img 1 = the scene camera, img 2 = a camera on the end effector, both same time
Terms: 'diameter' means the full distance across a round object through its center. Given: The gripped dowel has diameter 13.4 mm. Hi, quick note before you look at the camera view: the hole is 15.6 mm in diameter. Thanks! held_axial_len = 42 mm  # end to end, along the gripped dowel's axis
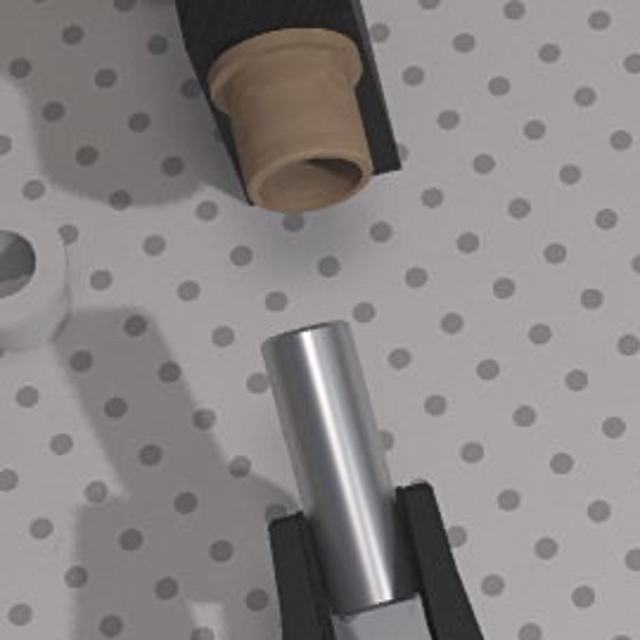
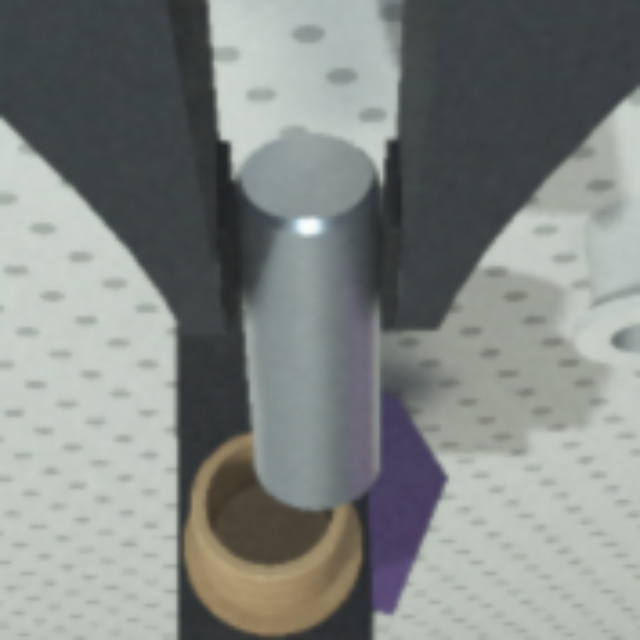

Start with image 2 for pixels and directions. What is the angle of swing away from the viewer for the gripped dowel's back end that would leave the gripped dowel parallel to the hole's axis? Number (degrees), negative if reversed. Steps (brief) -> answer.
Tip at (317, 464)
30 mm back along its center line: (310, 268)
If it were straight, that would be at (317, 362)
The difference has a component of 102.3 px away from the viewer
At about 9.77 px/mm, that's 102.3 / 9.77 = 10.5 mm
Its back end leans asin(10.5 / 30) = 20° that way, so its tip points toward the viewer
Answer: -20
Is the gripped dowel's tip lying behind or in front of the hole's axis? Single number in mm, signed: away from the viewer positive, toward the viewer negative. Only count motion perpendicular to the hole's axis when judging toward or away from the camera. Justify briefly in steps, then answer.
Image 2: tip at (317, 464), hole at (269, 502)
Image 1: tip at (303, 330), hole at (310, 183)
Let g be the gap along the axis, d the offset away from image 2's camera, and s the offset to the right in image 2
s ≈ 5.7 mm
In image 2 it looks 3.6 mm out along the axis: 0.29 g + 0.95 d - 0.04 s = 3.6
In image 1 it looks 20.7 mm out along the axis: 0.89 g + 0.46 d + 0.03 s = 20.7
Solving: g = 24.9 mm, d = -3.6 mm
Answer: -3.6
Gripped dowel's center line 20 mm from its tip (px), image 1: (339, 462)
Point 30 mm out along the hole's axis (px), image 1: (353, 361)
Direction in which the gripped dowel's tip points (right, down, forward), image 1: [-0.26, -0.97, 0.01]
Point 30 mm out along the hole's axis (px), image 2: (262, 419)
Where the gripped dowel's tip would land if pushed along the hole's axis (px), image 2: (318, 529)
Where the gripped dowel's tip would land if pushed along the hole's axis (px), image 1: (269, 182)
